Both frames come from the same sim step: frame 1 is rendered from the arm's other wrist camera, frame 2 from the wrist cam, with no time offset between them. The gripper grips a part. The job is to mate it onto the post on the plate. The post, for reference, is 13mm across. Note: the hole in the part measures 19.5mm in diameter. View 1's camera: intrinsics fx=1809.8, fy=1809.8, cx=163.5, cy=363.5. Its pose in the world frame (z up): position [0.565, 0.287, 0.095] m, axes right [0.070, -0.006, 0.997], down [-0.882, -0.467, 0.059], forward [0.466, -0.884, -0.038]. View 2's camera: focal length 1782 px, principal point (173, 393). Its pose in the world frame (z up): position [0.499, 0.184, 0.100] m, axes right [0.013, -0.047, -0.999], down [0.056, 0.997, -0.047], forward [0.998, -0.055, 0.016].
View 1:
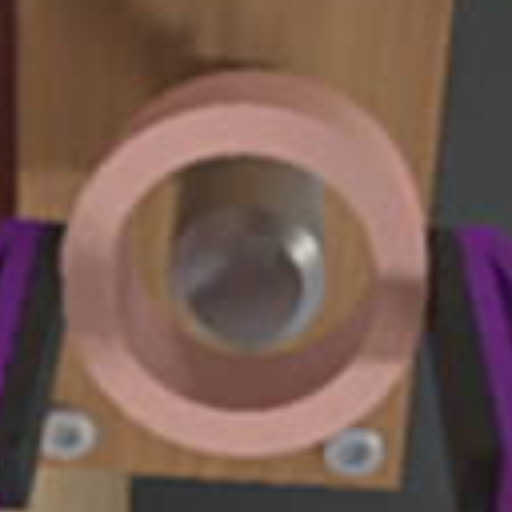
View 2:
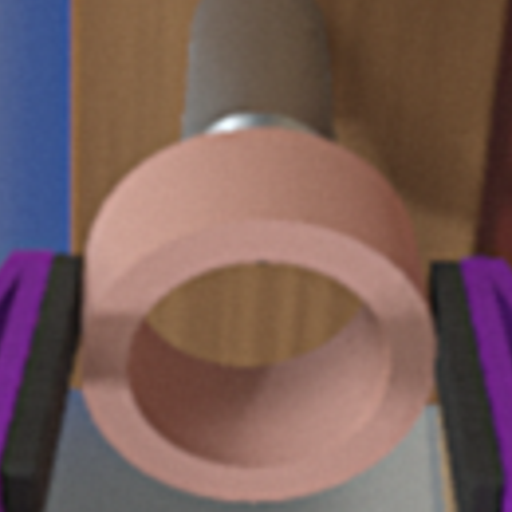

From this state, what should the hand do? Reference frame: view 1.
Tilt the part's back end 3° right and 7° away from the camera, pivoting on its leading end. Move the part 5.3 mm away from the camera. Then push it straight on.
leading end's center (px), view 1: (252, 237)
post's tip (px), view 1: (244, 288)
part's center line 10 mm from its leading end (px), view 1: (244, 274)
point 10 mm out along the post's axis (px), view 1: (241, 344)
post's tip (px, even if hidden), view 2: (259, 198)
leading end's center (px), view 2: (251, 269)
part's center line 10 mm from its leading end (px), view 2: (256, 345)
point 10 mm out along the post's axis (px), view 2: (259, 256)
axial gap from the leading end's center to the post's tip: 1.9 mm
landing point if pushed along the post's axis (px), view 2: (251, 258)
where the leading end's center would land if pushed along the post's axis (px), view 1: (252, 227)
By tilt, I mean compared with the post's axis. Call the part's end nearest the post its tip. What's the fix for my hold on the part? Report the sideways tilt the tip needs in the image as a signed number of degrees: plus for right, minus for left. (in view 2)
2°
